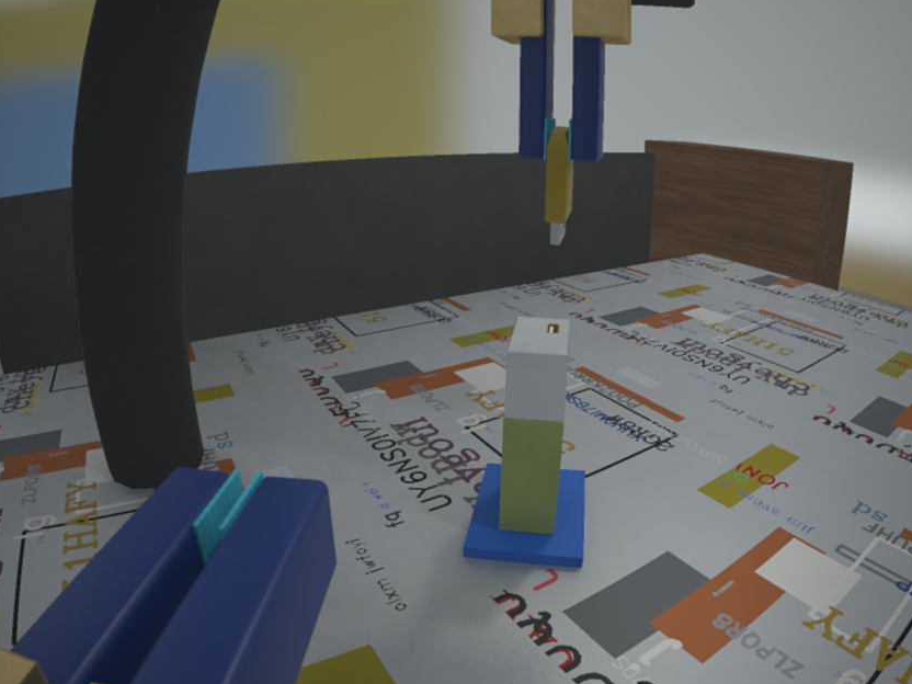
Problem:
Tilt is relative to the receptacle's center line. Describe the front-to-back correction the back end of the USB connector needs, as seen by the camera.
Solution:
Leaning away from the camera
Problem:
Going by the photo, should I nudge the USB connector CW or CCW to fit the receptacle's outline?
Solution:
Nudge it 10° CCW.
